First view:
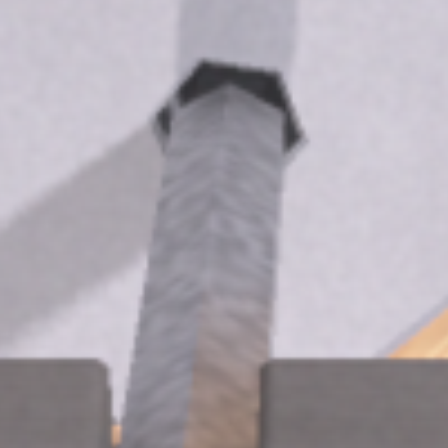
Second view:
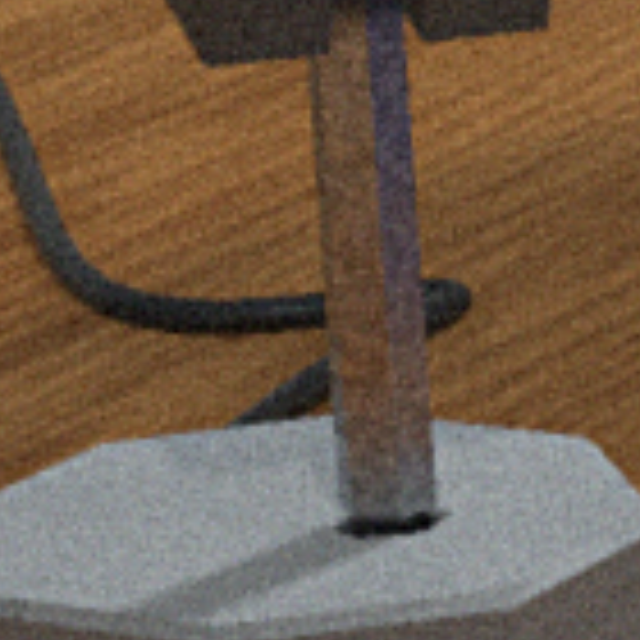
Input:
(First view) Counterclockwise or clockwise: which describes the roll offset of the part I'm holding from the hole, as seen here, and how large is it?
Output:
Clockwise, 20.3°.
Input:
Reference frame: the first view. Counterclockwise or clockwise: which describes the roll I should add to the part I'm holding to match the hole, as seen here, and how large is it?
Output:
Counterclockwise, 20.3°.
